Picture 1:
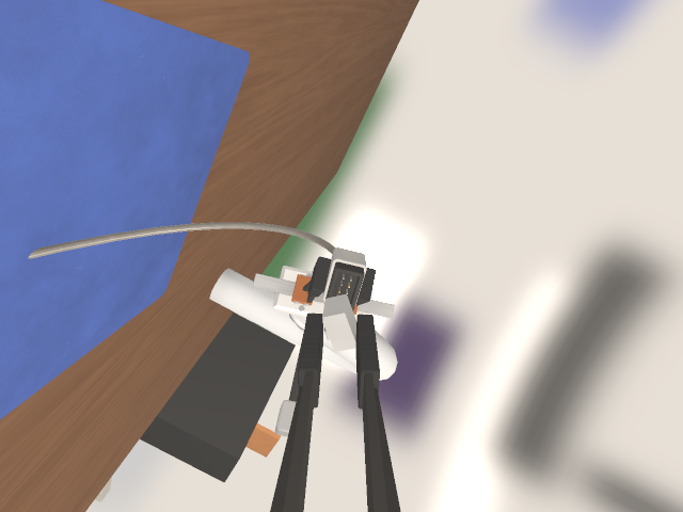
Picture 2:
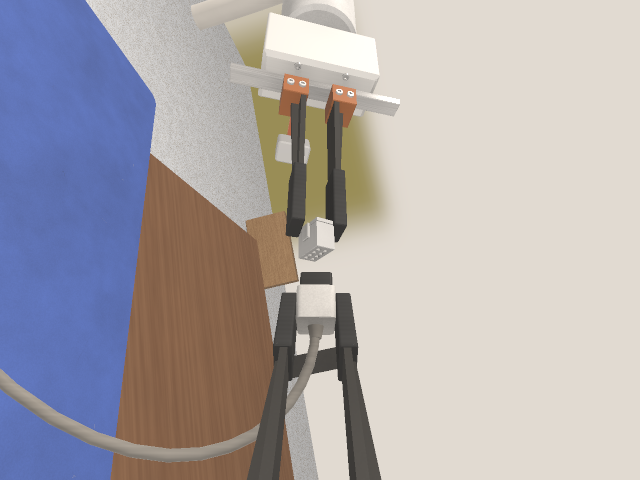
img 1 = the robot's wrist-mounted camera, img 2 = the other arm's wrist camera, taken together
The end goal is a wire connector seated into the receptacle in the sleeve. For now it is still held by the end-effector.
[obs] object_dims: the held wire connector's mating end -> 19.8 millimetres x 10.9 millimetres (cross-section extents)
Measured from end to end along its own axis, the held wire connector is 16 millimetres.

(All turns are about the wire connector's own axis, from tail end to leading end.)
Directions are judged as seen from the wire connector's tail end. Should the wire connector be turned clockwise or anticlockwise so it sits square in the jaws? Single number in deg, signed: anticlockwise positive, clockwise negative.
-18
